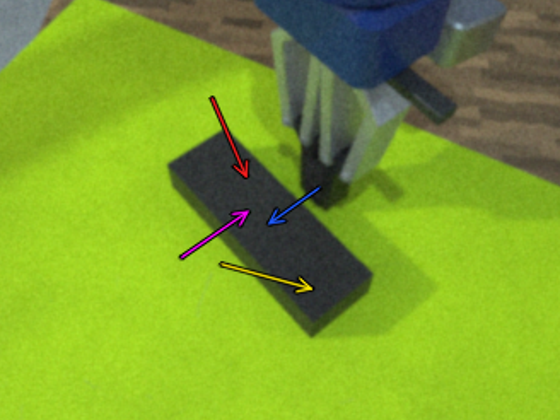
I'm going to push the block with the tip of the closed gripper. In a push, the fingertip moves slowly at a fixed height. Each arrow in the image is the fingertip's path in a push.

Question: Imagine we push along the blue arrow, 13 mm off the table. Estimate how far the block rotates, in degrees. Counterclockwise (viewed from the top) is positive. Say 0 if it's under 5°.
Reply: 0
